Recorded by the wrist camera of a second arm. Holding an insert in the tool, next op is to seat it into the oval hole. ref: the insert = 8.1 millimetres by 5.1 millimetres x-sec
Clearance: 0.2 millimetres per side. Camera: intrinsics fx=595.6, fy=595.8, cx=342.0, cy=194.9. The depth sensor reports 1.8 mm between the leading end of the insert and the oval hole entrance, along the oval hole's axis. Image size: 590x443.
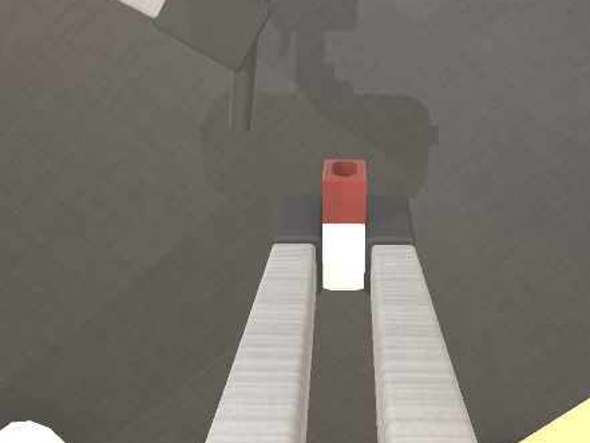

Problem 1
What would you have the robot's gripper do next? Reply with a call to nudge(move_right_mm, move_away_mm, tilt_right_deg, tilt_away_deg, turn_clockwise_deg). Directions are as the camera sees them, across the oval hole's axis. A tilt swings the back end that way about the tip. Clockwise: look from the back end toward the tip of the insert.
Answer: nudge(20.7, -23.5, -7, 9, 8)
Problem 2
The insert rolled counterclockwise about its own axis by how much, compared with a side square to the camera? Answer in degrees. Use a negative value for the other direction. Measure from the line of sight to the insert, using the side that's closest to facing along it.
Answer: 0
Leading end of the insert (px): (240, 126)
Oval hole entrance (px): (344, 168)
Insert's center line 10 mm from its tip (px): (243, 83)
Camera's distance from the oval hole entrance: 11.2 cm
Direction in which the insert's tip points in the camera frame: [-0.15, 0.85, 0.51]
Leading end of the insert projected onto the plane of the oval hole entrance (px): (241, 134)
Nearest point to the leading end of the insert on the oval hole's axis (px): (344, 159)
